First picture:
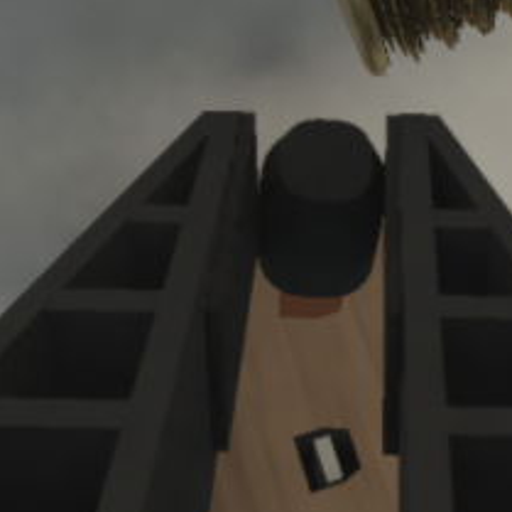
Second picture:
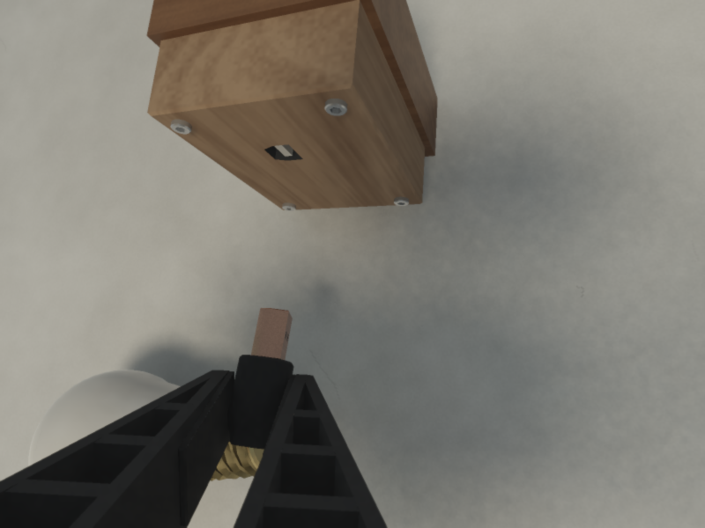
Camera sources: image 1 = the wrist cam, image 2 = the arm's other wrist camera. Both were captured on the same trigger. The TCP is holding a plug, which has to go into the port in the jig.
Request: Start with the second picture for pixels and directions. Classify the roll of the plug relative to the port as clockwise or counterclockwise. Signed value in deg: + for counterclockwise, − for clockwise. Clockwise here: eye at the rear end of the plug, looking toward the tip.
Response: -20
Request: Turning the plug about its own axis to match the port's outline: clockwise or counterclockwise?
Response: Counterclockwise
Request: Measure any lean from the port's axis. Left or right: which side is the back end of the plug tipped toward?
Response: Left
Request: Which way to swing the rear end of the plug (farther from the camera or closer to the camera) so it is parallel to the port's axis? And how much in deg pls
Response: Farther, 5°
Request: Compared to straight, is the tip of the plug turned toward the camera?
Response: No
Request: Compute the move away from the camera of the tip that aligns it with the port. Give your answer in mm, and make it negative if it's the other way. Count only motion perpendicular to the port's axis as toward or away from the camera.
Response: -3.5
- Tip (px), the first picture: (311, 287)
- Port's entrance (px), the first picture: (328, 456)
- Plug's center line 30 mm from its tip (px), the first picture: (325, 168)
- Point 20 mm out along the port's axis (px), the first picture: (329, 396)
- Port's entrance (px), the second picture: (282, 153)
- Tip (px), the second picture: (276, 311)
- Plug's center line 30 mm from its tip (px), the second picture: (252, 437)
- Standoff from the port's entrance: 41.2 mm
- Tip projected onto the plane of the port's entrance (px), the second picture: (293, 160)
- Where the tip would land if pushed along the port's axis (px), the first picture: (312, 429)
